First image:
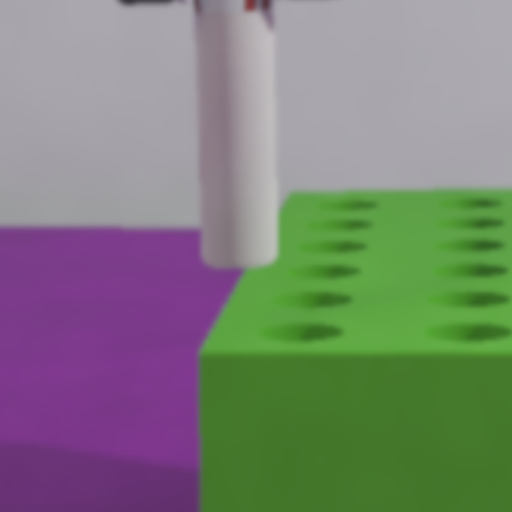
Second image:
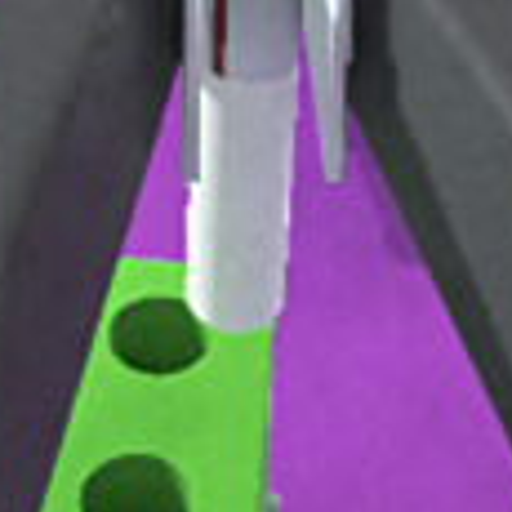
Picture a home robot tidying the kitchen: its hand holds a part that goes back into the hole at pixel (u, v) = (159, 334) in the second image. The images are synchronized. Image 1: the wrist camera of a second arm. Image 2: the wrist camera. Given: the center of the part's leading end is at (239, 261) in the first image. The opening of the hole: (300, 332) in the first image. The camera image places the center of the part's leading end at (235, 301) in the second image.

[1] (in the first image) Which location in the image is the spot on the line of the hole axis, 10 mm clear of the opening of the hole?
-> (301, 258)
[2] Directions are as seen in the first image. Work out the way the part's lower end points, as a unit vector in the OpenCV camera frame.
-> [0.07, 0.93, 0.36]
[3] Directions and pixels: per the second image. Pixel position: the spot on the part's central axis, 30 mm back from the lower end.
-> (245, 74)
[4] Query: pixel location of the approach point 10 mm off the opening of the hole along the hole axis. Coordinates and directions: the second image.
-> (159, 268)
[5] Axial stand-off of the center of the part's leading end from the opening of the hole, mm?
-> 9.1 mm
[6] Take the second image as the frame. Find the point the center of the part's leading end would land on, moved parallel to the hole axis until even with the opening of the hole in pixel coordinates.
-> (233, 362)
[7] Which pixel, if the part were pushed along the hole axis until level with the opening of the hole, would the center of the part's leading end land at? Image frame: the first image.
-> (240, 327)
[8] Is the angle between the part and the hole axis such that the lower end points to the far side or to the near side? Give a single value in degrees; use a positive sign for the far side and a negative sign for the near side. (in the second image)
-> -1.9
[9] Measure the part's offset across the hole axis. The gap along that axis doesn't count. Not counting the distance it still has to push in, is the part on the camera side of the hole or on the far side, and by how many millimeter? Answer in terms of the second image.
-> On the camera side, 3.7 mm.
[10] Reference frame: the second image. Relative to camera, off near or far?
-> Near
